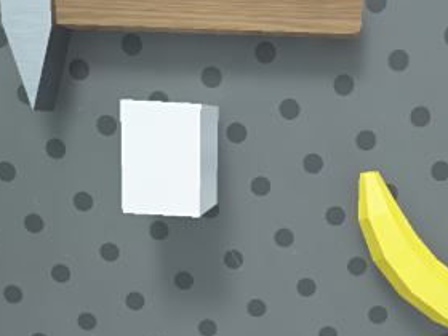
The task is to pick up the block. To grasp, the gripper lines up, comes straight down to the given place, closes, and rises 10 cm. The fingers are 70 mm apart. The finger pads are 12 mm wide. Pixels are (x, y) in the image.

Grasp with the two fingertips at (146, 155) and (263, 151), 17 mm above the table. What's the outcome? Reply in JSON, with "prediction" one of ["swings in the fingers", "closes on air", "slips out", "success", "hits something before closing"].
{"prediction": "hits something before closing"}
